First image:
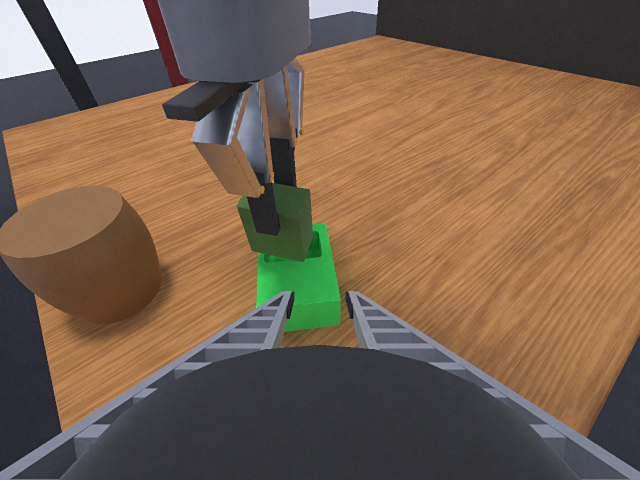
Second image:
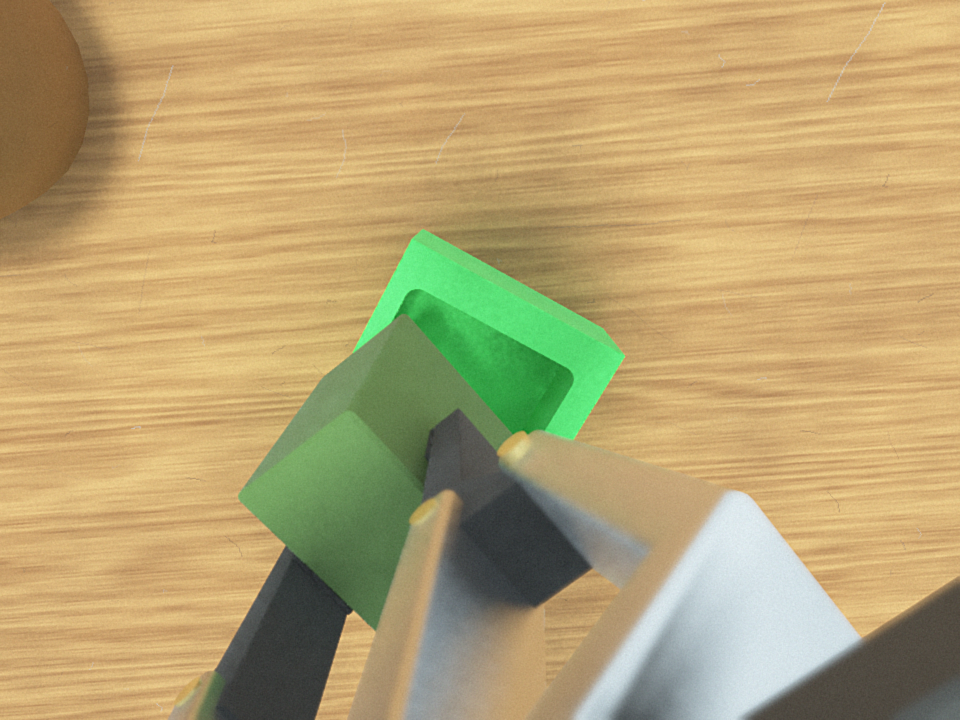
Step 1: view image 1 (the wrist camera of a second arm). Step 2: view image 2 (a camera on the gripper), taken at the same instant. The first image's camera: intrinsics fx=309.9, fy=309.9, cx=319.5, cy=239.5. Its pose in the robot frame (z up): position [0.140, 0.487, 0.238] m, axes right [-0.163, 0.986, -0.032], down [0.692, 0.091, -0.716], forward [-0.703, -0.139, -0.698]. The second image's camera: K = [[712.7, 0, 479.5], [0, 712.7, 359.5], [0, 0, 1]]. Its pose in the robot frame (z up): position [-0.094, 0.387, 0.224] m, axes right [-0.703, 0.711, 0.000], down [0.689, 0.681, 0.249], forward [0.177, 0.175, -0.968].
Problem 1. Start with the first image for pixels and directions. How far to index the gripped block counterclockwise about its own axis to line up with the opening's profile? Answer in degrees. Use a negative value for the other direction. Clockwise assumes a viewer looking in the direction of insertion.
22
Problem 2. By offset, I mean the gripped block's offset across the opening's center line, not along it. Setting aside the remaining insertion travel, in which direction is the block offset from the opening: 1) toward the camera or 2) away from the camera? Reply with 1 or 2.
1
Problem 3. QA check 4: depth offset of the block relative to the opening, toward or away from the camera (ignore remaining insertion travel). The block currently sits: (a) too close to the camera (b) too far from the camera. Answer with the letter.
a
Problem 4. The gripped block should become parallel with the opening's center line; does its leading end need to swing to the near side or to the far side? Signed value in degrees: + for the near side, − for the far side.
8
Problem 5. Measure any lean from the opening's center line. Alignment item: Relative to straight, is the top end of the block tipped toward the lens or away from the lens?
The top end is tipped 8° toward the lens.
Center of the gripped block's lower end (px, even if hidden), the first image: (282, 243)
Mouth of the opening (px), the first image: (292, 246)
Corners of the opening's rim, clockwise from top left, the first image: (264, 236), (318, 230), (322, 256), (264, 263)
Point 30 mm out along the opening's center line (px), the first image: (289, 221)
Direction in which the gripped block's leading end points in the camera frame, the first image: [0.02, 0.61, 0.80]
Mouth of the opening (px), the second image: (466, 383)
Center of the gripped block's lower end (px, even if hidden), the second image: (422, 412)
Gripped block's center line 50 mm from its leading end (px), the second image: (383, 526)
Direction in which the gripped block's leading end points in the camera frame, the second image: [0.08, -0.37, 0.93]
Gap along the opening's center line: 13.4 mm
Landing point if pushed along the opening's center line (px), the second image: (426, 397)
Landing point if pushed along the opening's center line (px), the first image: (284, 253)
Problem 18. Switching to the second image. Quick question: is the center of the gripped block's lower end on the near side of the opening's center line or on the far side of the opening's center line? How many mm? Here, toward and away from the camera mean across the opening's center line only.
Far side, 5.7 mm
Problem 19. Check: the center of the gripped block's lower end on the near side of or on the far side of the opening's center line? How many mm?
Far side, 5.7 mm
